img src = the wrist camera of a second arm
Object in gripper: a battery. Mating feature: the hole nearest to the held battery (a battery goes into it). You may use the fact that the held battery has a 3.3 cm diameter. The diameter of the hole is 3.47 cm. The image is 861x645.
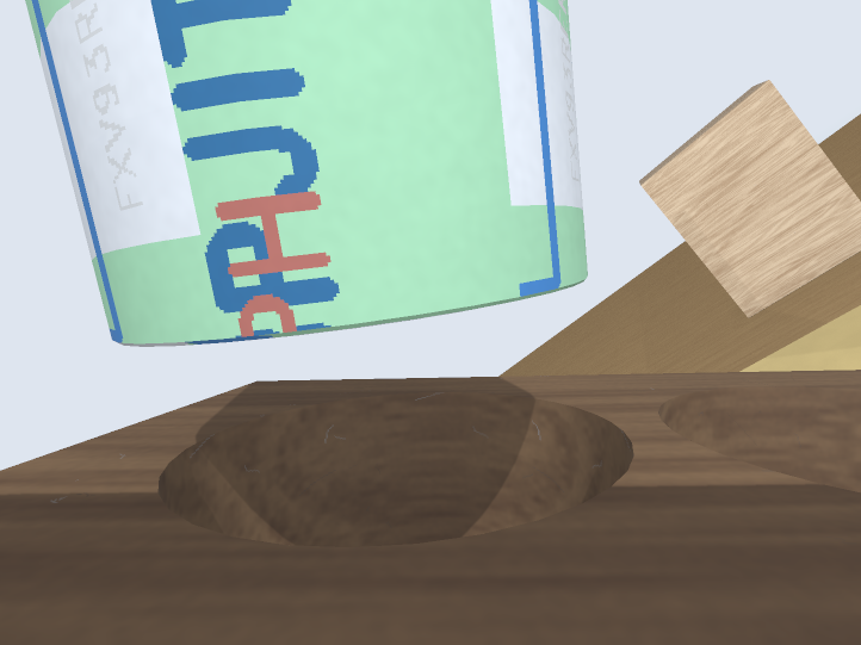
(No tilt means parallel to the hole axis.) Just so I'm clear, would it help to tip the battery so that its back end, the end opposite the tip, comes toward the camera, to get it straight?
No
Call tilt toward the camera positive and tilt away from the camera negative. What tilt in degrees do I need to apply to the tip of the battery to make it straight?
+4.5°
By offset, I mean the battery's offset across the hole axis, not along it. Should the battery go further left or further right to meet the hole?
right
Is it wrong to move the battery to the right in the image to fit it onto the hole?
No
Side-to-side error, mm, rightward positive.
-3 mm
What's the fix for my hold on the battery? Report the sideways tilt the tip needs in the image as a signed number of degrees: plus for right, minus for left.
-6.3°
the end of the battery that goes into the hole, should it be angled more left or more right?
left
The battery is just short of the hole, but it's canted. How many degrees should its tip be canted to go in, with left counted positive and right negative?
+6.3°
